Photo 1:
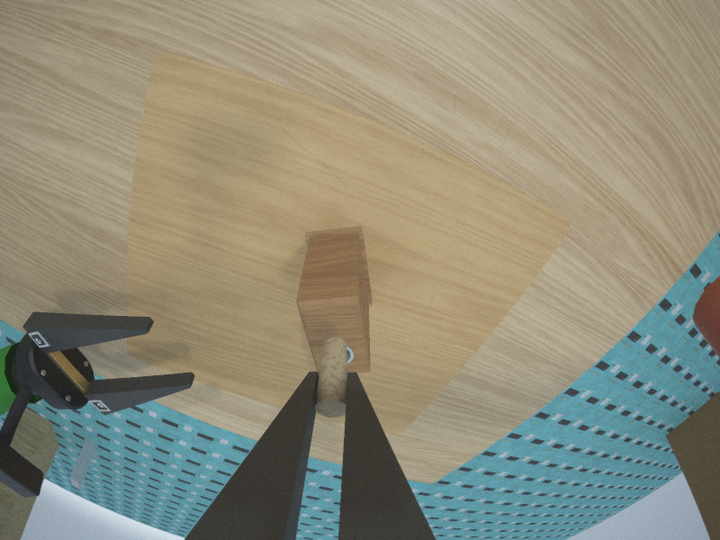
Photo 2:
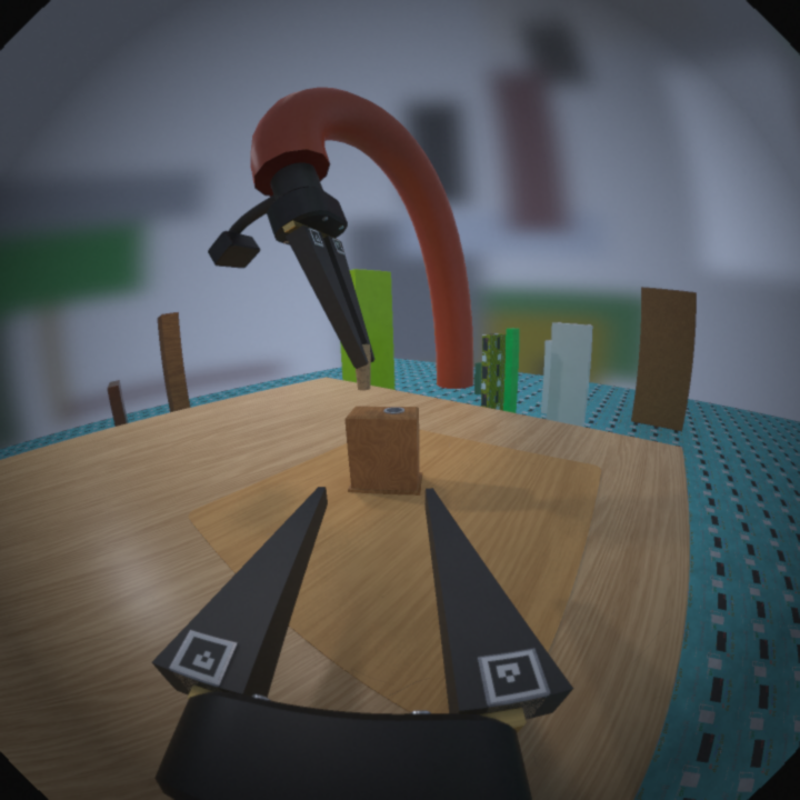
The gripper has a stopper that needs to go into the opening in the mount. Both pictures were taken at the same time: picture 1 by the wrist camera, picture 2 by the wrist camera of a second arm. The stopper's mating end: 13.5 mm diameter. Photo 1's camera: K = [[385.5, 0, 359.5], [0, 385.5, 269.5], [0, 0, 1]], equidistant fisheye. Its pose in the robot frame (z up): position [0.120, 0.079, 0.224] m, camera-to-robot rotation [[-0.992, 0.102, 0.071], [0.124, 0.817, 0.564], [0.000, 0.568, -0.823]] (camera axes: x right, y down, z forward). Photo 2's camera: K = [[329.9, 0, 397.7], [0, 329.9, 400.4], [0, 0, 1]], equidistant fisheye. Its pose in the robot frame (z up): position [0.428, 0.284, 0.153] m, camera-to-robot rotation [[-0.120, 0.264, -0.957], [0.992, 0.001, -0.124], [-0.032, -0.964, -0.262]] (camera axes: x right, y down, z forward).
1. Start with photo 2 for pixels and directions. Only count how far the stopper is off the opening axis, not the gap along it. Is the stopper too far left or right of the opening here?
left

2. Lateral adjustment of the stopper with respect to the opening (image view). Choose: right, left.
Right

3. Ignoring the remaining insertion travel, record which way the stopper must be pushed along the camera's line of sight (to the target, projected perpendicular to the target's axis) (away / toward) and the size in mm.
Toward, 8.4 mm
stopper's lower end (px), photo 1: (335, 345)
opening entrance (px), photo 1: (338, 355)
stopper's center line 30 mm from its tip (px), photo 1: (332, 392)
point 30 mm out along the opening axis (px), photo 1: (336, 395)
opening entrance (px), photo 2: (394, 410)
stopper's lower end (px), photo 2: (364, 388)
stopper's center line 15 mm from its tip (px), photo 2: (363, 372)
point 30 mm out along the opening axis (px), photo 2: (393, 376)
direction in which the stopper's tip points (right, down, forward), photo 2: [0.03, 0.96, 0.26]
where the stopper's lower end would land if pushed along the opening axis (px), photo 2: (365, 408)
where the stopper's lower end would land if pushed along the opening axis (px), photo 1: (336, 321)
